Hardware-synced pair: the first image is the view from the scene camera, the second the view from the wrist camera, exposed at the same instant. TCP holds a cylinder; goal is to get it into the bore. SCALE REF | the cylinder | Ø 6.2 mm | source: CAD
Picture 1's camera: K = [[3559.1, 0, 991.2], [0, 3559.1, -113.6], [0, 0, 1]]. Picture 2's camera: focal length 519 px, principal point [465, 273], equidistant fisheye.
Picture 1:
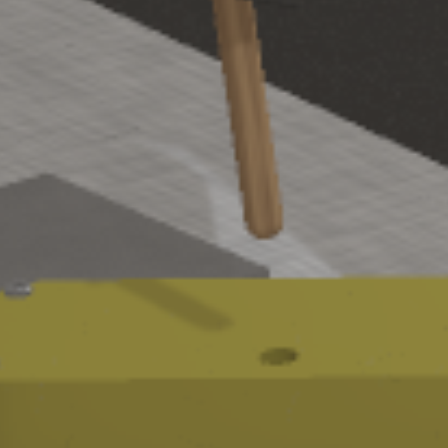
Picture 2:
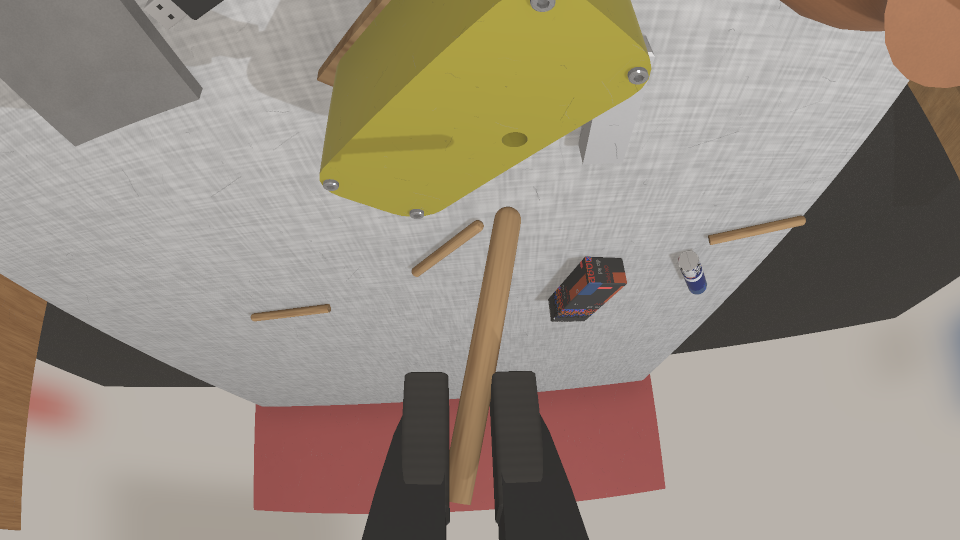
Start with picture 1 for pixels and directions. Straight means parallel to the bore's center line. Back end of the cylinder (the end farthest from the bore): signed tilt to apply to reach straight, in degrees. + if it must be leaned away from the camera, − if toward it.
-10°
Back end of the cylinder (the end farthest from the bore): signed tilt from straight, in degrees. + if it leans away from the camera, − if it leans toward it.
10°
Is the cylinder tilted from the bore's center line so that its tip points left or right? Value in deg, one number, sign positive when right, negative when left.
6
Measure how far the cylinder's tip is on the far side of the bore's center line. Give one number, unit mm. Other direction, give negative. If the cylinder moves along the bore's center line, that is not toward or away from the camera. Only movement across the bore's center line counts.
2.1
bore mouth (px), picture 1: [278, 356]
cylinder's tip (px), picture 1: [267, 239]
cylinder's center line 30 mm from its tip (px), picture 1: [240, 59]
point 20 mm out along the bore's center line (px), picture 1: [274, 243]
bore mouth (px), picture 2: [514, 139]
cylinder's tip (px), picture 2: [509, 208]
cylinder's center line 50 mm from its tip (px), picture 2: [470, 425]
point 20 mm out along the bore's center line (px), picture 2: [519, 209]
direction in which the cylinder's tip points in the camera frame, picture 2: [0.19, -0.91, 0.36]
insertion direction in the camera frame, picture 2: [-0.01, -0.93, 0.36]
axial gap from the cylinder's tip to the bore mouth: 19.9 mm
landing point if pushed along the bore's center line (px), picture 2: [505, 139]
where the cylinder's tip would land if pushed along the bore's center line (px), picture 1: [271, 351]
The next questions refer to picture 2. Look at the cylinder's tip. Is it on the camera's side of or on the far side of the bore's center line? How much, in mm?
camera's side, 0.5 mm
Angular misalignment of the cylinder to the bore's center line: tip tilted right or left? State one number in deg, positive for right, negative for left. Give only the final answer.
11
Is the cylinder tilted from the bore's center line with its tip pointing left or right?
right
